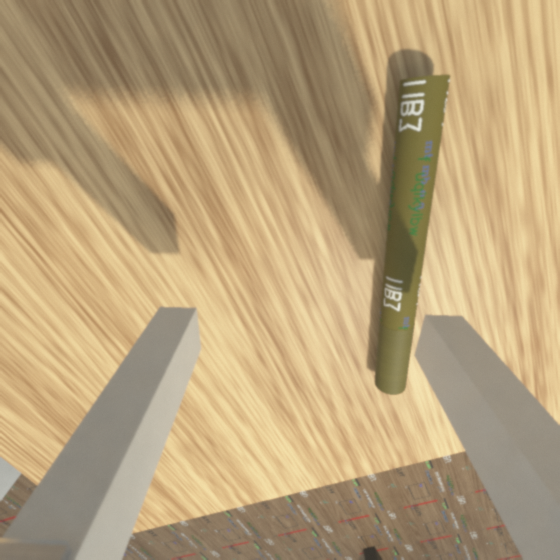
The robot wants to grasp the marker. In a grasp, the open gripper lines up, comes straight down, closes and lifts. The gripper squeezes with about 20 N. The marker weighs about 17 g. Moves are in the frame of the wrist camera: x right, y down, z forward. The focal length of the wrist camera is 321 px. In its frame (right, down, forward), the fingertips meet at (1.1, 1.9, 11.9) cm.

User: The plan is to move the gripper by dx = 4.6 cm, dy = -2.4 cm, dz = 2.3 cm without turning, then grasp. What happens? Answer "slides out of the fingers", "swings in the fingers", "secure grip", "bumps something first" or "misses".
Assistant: secure grip
